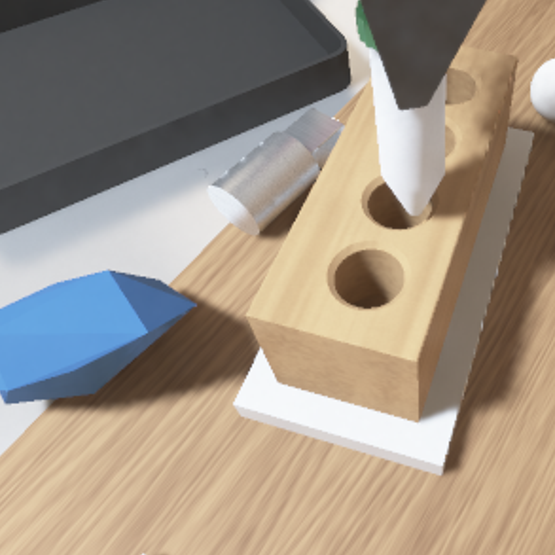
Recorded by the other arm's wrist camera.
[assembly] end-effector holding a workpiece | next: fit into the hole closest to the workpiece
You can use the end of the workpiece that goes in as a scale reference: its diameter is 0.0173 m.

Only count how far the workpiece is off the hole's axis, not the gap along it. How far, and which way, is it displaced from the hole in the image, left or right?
4 mm right

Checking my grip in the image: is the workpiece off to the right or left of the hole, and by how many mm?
Right, 4 mm

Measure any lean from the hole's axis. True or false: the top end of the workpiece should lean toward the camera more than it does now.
True

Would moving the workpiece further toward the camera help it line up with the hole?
No

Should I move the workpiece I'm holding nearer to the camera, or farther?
I should move it farther.
